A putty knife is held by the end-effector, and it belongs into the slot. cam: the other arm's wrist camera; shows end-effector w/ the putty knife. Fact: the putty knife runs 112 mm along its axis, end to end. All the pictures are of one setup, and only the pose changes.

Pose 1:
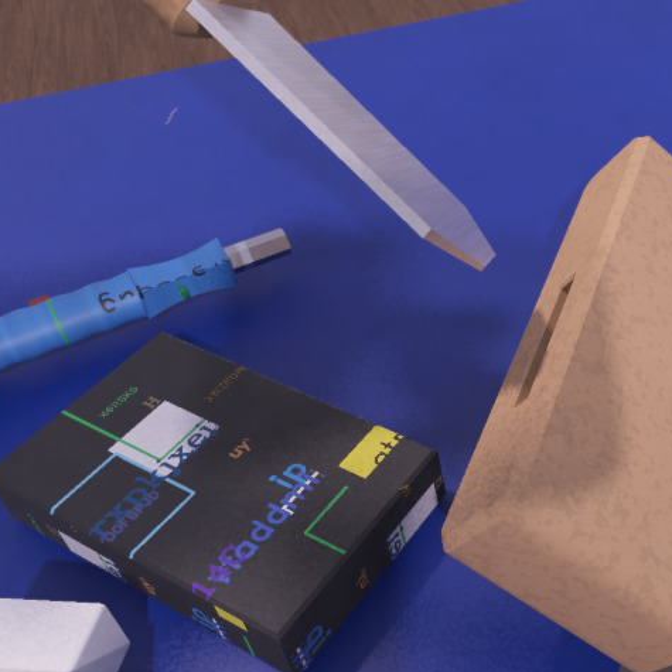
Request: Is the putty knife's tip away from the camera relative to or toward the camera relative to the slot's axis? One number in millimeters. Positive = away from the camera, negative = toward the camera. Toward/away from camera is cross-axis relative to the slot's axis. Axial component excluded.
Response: -3.6
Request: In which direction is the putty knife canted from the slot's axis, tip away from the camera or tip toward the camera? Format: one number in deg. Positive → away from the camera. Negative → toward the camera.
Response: -9
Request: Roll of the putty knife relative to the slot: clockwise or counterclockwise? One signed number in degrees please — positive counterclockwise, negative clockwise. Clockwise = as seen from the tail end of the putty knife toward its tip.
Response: 29
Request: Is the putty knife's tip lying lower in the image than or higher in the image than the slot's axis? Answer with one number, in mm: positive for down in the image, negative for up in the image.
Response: -3.7
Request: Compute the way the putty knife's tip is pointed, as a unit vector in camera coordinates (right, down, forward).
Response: [0.71, 0.69, 0.14]
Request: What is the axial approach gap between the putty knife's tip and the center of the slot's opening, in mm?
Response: 13.6

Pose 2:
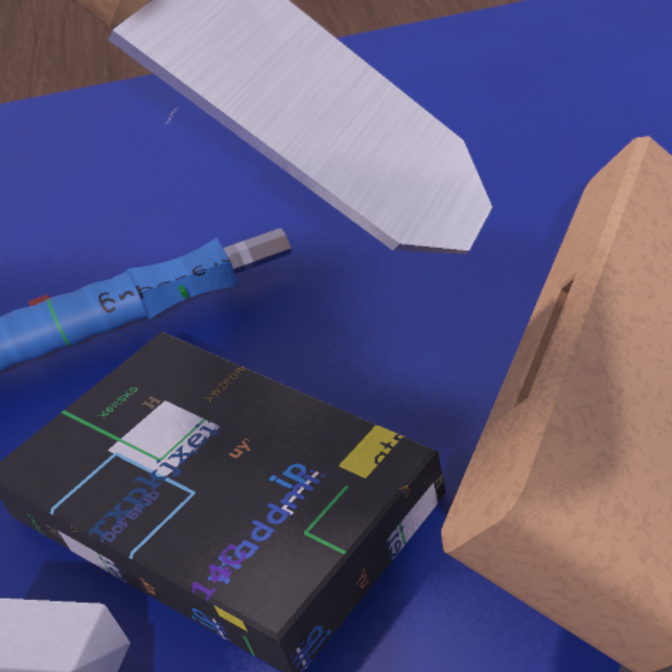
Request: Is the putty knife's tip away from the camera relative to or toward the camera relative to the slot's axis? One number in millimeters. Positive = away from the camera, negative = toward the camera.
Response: -6.3
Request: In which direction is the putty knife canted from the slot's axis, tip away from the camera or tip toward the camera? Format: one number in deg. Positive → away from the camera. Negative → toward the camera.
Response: 0
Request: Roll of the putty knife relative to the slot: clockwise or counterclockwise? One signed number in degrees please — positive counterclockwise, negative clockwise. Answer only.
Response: 0
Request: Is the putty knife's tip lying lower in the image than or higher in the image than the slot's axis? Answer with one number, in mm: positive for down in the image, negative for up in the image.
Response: -6.5
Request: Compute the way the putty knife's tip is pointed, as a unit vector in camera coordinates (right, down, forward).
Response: [0.76, 0.58, 0.29]
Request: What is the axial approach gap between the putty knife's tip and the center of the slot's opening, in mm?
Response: 17.7

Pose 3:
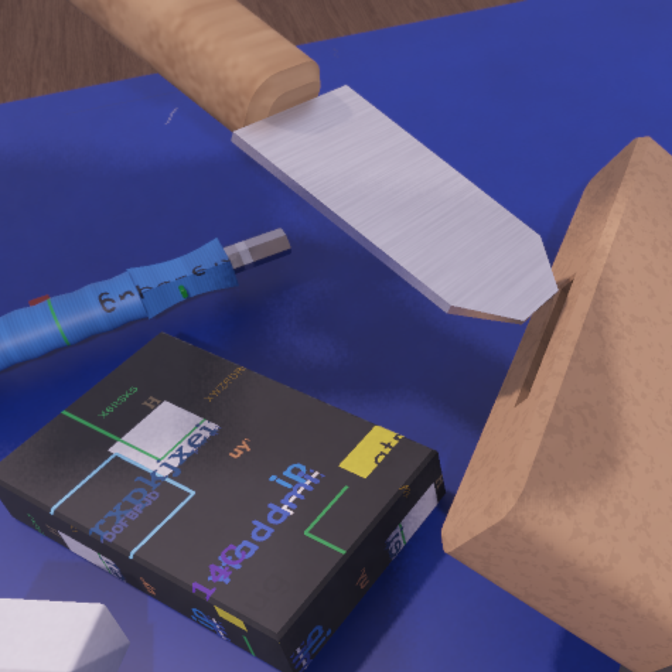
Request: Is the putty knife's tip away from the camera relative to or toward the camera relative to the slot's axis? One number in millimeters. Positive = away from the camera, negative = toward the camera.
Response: -2.3
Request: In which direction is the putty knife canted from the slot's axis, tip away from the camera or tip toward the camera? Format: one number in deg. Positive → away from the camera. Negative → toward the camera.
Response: -23
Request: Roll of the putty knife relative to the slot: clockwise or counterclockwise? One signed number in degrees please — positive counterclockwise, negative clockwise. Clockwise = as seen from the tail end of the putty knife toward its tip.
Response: 2
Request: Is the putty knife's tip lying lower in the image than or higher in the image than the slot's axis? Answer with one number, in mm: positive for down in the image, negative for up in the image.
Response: -3.2
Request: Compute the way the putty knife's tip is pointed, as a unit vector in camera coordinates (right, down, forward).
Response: [0.78, 0.62, -0.10]
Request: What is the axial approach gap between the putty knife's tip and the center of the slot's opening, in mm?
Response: 3.8
